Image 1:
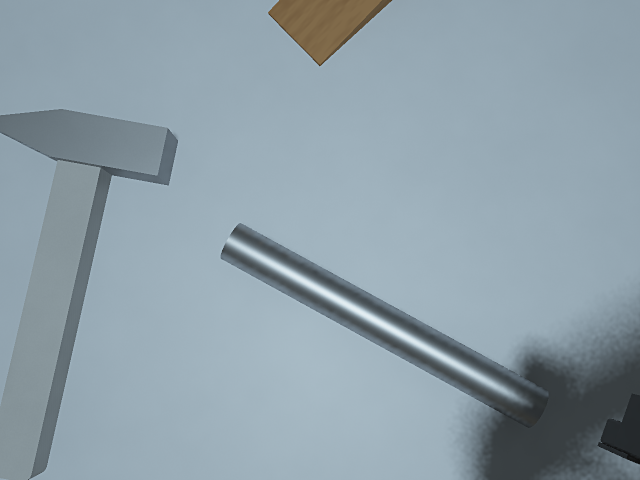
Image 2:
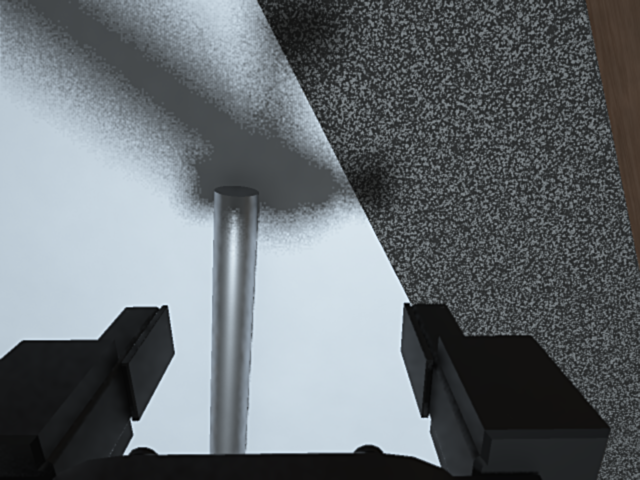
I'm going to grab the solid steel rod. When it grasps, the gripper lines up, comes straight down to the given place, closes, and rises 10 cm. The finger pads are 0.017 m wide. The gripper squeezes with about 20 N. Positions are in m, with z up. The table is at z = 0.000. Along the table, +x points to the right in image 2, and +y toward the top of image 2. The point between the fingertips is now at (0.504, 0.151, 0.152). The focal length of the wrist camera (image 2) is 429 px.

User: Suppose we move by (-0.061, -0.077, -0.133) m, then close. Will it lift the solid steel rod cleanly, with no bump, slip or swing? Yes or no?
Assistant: No
